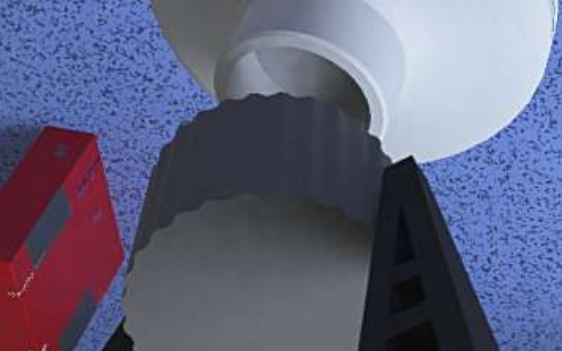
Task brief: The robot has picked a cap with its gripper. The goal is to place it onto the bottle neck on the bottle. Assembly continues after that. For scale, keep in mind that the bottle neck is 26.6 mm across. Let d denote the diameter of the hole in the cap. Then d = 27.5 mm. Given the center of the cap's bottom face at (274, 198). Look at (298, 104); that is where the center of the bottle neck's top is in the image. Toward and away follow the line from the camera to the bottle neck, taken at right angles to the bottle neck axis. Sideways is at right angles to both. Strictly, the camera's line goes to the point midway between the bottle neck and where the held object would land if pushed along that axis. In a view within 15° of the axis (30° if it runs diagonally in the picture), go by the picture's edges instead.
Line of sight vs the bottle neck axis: 47°
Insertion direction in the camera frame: [0.22, -0.58, 0.78]
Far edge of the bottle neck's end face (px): (275, 157)
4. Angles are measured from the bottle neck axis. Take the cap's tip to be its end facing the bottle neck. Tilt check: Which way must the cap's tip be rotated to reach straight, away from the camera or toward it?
The tip must be rotated 17° toward the camera.
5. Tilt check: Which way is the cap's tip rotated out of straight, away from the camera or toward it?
The tip is rotated 17° away from the camera.
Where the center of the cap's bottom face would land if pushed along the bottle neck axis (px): (315, 106)
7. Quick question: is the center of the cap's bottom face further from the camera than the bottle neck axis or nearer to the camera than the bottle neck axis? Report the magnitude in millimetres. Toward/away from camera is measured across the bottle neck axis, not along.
1.1 mm nearer
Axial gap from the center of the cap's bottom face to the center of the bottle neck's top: 18.1 mm
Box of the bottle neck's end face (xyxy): [215, 35, 383, 168]
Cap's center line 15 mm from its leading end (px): (269, 275)
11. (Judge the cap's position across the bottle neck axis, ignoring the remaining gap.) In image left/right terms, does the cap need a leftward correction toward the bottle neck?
Yes
